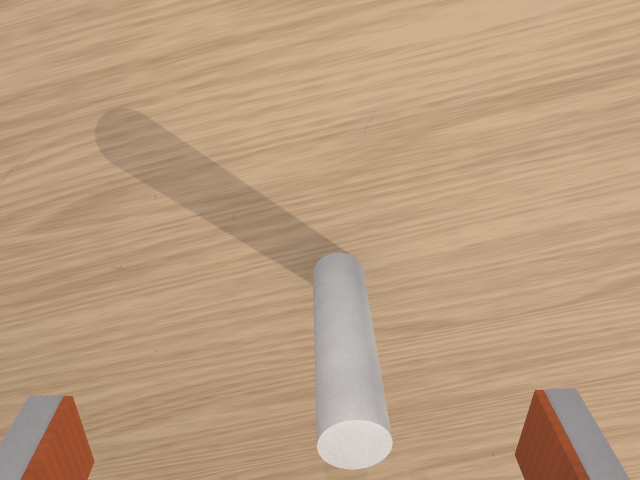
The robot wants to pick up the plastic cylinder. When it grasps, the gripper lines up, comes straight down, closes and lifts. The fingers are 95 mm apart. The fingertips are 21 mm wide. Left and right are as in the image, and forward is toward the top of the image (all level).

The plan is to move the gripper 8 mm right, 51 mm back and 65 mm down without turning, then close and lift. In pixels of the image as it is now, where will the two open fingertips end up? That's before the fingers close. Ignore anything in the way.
(202, 376) and (455, 373)

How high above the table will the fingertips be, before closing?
65 mm

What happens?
It's held firmly, and lifts cleanly.

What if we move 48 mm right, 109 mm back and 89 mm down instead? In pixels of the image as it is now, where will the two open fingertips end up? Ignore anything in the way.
(309, 426) and (508, 423)
